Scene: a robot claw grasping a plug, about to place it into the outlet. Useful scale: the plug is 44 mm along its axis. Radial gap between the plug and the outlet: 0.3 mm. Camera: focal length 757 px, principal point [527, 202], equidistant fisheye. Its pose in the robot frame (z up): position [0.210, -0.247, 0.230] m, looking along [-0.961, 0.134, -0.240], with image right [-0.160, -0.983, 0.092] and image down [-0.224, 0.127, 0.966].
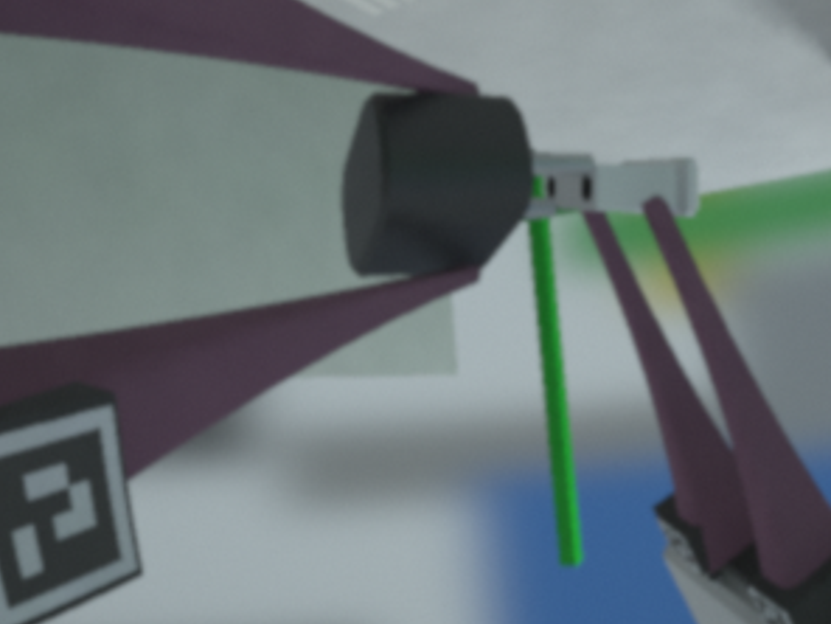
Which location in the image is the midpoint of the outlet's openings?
[567, 187]

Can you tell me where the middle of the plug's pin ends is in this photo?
[571, 187]

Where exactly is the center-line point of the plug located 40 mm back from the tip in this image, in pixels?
[379, 189]

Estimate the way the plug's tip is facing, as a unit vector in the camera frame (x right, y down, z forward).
[0.91, -0.02, 0.40]

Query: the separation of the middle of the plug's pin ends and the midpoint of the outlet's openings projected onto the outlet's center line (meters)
0.0008 m

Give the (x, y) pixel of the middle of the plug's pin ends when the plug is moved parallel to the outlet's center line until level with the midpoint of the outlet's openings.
[575, 186]

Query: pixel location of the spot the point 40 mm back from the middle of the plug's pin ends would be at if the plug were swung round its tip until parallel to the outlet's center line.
[376, 189]

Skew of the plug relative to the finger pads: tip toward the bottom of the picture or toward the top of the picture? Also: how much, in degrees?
0°

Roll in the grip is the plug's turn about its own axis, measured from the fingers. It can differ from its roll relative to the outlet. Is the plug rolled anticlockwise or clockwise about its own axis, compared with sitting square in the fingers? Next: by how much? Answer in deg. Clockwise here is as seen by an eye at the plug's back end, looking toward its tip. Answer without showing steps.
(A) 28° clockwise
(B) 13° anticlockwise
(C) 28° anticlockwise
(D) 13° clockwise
C

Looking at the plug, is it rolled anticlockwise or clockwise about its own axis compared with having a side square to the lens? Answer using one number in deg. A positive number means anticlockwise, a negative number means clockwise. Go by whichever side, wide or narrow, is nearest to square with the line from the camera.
28

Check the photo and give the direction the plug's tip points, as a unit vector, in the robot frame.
[-0.53, -0.85, -0.03]

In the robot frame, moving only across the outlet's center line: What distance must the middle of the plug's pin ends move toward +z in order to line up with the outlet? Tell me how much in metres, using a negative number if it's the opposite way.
-0.0009

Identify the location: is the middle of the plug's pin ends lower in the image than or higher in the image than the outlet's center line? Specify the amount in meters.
higher, 0.0001 m

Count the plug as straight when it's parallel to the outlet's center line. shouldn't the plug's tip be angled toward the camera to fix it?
yes

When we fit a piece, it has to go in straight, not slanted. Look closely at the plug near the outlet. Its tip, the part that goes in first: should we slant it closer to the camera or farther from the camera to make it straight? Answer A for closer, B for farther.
A

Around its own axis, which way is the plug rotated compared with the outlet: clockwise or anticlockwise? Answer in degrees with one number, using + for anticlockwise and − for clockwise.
28

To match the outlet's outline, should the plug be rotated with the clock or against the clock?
with

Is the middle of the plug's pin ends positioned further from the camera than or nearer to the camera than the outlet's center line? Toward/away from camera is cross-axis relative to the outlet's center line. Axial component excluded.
nearer

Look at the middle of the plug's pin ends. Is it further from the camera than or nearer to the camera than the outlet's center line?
nearer

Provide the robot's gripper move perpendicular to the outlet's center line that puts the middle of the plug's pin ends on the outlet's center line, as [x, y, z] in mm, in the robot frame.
[-3.3, 1.8, -0.9]
